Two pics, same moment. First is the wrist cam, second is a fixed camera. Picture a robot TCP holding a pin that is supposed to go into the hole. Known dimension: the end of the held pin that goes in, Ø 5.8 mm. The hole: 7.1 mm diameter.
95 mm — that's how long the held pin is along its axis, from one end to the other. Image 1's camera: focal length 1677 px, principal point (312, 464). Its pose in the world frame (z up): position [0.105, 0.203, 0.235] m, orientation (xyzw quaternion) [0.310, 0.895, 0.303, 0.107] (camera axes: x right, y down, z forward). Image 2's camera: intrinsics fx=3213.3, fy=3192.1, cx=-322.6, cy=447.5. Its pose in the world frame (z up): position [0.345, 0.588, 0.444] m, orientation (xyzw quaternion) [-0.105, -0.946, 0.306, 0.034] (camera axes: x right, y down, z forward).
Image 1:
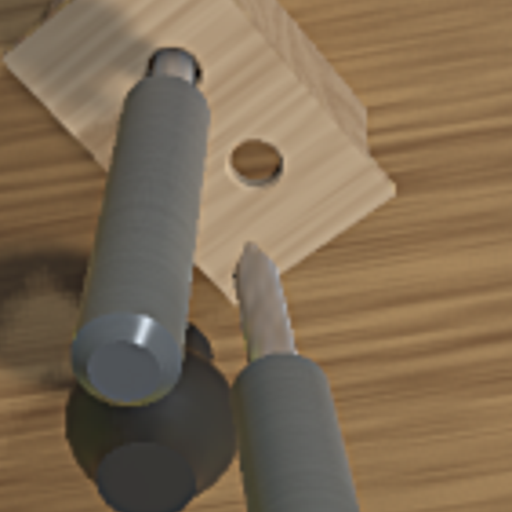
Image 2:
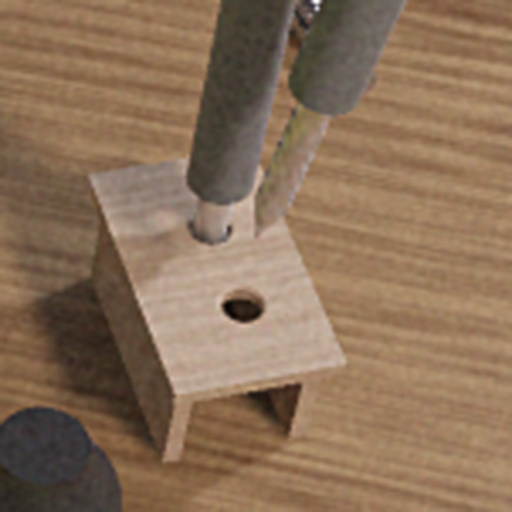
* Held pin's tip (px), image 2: (256, 235)
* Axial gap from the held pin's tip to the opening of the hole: 19.2 mm
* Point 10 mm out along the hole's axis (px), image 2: (251, 266)
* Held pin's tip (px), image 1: (249, 243)
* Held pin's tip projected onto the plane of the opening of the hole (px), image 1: (254, 173)

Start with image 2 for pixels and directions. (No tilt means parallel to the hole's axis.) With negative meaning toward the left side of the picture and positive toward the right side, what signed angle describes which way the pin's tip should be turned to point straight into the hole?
+7.6°

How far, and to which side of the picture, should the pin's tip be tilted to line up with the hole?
7.6° to the right
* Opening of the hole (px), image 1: (254, 165)
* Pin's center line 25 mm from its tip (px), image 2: (301, 136)
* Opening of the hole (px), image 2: (242, 304)

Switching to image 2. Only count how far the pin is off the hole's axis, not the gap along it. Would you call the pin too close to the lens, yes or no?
Yes

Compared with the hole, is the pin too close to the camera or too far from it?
Too close
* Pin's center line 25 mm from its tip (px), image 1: (269, 342)
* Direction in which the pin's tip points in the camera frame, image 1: [-0.12, -0.57, 0.81]
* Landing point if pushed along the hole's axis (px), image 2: (239, 309)
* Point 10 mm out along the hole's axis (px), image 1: (252, 200)
